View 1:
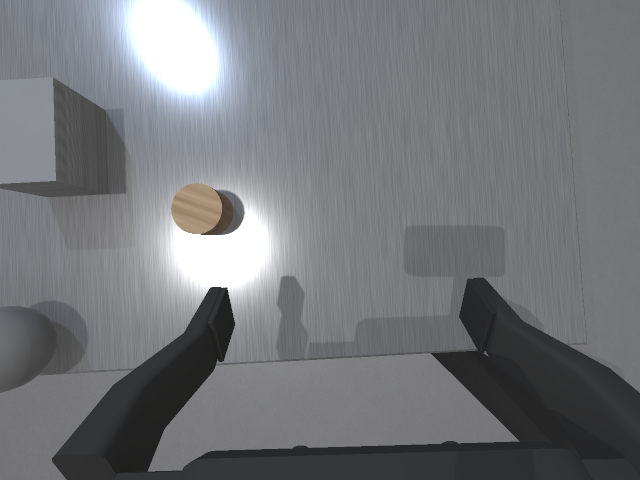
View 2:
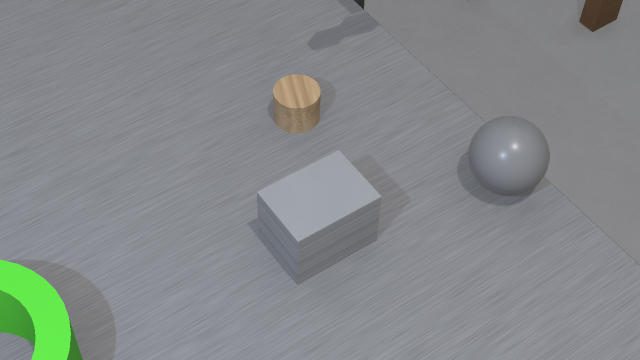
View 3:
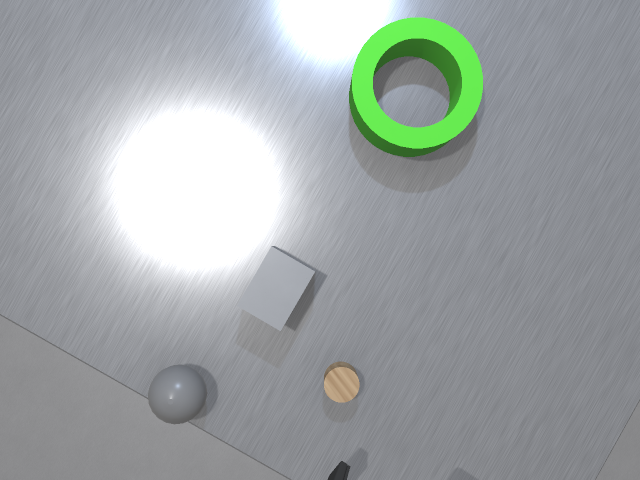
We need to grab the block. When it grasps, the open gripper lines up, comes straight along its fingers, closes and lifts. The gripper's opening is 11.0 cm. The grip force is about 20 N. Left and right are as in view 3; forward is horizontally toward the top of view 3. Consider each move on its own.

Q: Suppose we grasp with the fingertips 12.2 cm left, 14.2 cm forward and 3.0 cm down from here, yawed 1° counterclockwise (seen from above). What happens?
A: The fingers miss it, and close on air.

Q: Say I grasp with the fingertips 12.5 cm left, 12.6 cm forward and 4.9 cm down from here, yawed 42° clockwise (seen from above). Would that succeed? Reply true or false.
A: false

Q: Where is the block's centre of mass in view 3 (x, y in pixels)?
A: [277, 286]

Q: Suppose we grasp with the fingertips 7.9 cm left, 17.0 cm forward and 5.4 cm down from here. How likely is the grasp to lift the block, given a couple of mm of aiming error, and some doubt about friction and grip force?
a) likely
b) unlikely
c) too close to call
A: a

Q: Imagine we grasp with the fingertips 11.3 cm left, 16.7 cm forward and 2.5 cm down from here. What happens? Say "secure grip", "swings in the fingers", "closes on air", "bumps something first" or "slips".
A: secure grip

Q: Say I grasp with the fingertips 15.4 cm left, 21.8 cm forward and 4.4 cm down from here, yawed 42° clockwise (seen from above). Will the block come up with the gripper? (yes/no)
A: no

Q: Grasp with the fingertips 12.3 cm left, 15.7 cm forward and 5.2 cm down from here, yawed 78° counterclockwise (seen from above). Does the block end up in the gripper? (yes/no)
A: no

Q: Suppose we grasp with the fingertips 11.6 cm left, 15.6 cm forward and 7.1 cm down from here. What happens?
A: A finger hits the table on the way in.

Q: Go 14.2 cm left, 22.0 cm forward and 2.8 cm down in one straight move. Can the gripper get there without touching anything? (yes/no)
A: no

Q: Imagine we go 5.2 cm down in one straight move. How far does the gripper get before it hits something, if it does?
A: All the way
